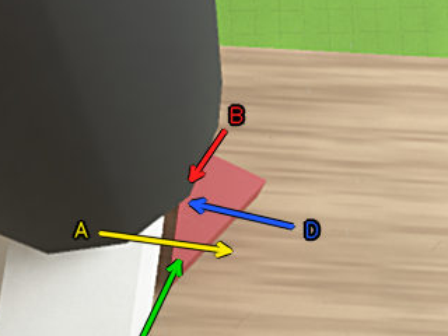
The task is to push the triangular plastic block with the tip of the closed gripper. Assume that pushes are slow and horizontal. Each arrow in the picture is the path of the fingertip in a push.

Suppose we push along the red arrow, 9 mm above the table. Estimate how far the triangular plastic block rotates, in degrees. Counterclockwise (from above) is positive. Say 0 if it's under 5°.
25
